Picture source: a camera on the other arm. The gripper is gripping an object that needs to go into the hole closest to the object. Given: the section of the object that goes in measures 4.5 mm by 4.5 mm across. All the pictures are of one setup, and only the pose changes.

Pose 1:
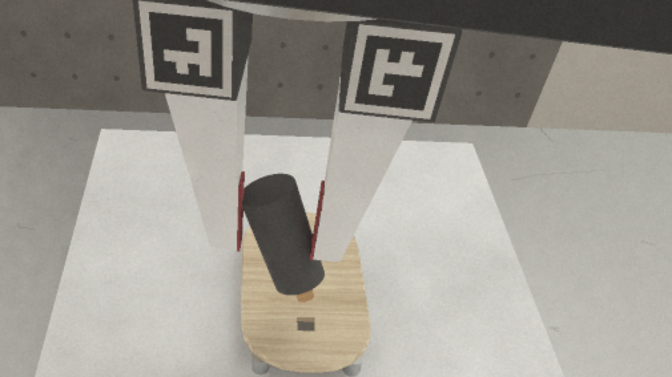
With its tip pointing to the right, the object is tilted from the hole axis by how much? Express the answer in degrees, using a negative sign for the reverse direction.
19

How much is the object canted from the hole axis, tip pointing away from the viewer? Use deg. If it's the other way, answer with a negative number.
4

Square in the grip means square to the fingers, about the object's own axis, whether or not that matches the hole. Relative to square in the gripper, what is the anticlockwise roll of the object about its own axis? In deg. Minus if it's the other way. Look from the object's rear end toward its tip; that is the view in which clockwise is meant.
15

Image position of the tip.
(306, 298)

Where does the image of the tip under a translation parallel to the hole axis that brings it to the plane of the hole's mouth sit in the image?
(302, 321)

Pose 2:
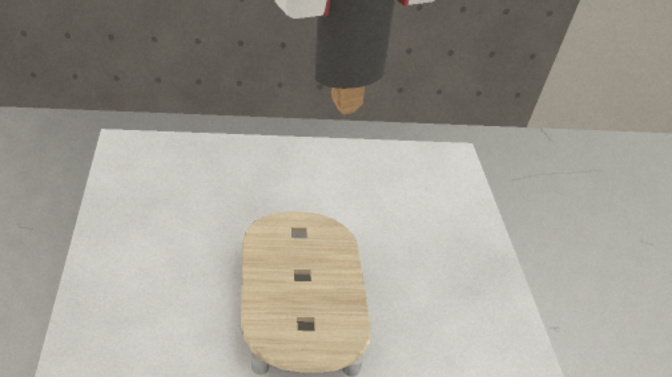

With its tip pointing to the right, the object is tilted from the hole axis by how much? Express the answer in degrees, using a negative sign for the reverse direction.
4

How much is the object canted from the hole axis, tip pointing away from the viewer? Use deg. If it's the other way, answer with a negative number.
1

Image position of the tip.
(345, 110)

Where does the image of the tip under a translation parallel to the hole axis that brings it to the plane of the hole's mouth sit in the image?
(307, 337)

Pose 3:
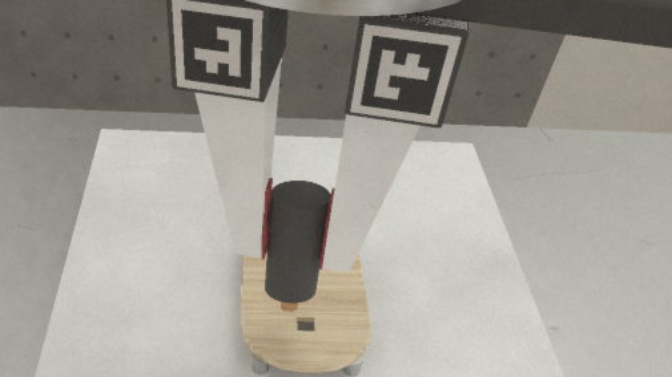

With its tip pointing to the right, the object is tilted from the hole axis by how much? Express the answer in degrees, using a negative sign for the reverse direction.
0

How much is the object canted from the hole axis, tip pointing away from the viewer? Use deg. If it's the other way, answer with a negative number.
-1

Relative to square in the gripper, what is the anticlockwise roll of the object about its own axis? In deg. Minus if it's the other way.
10

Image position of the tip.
(288, 308)

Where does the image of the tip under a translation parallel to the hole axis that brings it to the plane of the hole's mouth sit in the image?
(285, 327)

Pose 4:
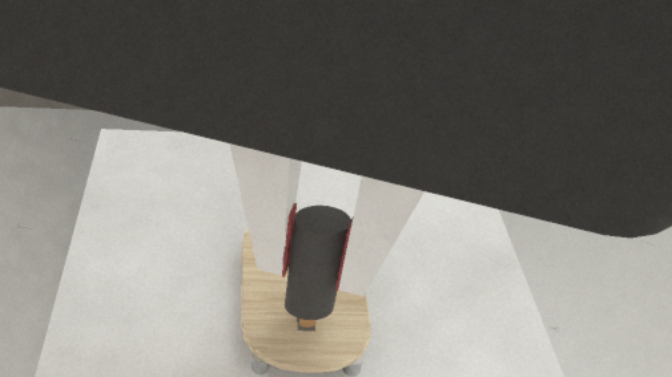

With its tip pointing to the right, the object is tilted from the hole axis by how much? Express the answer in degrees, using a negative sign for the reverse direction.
0

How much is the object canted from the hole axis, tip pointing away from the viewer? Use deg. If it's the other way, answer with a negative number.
0

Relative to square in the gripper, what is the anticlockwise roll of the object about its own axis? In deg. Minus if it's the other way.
17

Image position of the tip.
(306, 323)

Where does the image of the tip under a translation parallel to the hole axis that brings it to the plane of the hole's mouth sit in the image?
(306, 324)
